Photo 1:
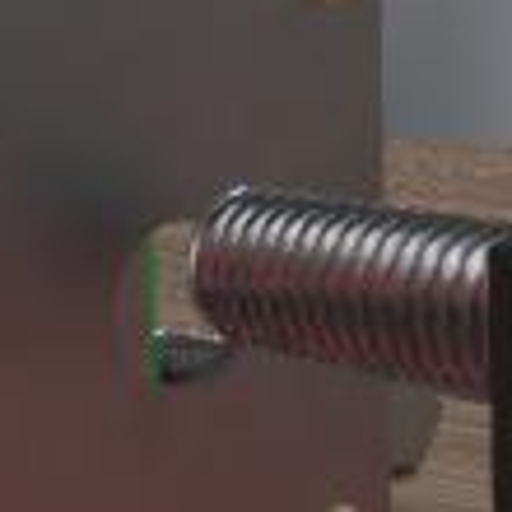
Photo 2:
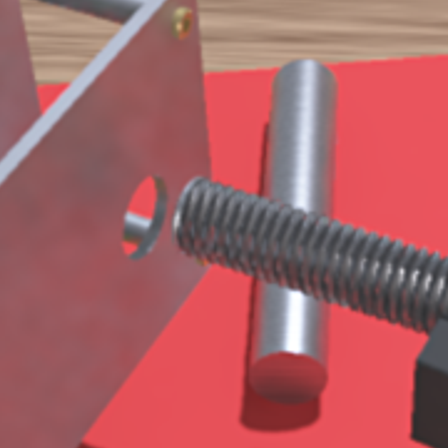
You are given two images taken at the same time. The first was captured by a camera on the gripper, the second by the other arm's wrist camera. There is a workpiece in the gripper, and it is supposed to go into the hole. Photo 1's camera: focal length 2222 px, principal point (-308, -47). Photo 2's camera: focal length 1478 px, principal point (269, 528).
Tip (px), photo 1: (246, 263)
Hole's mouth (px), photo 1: (184, 305)
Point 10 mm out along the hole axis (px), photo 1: (268, 324)
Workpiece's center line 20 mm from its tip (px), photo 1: (440, 302)
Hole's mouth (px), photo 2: (145, 218)
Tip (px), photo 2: (189, 214)
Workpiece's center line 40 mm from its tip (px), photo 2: (439, 296)
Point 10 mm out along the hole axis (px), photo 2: (203, 237)
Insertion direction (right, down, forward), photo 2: [-0.89, -0.35, 0.30]
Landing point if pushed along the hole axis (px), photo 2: (140, 198)
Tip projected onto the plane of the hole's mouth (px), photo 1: (177, 250)
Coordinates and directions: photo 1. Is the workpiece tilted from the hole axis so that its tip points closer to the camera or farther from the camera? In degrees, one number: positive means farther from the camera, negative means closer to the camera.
0
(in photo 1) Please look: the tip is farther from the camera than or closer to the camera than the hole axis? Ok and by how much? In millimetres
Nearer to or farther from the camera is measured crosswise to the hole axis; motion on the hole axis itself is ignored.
Closer, 1.7 mm
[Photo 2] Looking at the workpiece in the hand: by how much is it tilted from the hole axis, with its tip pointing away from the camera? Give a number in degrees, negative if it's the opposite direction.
0
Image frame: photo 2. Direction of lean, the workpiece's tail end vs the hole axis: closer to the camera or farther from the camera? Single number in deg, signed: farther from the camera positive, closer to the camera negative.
0
